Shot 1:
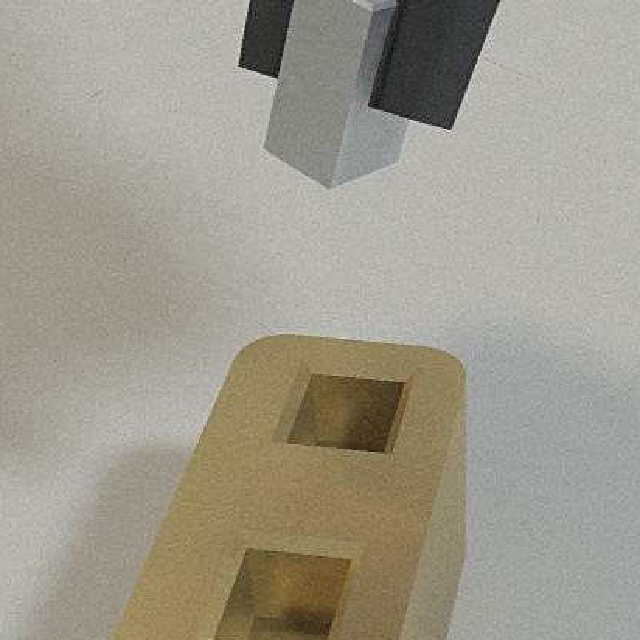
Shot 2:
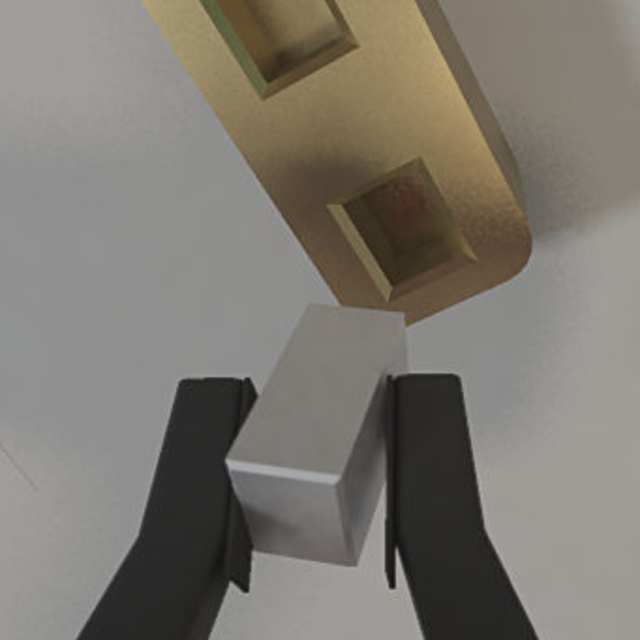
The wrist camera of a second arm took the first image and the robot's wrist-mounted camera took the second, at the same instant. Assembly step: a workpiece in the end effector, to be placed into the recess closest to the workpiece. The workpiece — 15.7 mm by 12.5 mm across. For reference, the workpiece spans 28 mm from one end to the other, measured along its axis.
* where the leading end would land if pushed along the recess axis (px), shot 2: (392, 221)

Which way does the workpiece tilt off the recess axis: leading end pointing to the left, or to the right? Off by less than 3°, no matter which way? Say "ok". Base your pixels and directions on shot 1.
left
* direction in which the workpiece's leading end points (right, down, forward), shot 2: [0.20, -0.64, 0.75]

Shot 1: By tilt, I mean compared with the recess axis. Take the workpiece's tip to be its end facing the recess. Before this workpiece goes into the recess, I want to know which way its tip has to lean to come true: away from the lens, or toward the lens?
Away from the lens

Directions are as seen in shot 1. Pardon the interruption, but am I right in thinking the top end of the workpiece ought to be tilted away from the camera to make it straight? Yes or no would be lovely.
No
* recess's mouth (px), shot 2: (403, 233)
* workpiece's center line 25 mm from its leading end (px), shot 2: (300, 499)
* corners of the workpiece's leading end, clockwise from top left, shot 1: (269, 152), (332, 130), (390, 164), (328, 189)
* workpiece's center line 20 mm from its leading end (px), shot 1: (360, 30)
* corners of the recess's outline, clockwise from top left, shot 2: (339, 208), (416, 169), (464, 257), (391, 291)
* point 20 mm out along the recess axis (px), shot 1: (340, 302)
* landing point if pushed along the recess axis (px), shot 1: (346, 415)
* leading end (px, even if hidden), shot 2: (363, 351)

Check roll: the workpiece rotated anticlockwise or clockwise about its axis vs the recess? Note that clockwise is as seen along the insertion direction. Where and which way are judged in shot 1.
clockwise

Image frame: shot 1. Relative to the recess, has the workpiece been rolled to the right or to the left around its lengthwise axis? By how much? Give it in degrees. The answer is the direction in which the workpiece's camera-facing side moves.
left, 27.4°
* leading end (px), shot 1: (330, 158)

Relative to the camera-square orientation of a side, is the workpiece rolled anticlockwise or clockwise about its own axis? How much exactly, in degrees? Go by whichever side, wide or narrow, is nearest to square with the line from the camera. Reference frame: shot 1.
clockwise, 33.4°
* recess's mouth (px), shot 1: (346, 404)

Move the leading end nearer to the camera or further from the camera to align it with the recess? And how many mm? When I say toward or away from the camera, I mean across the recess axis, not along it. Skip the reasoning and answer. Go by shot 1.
further, 3.1 mm
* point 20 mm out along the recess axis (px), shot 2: (394, 279)
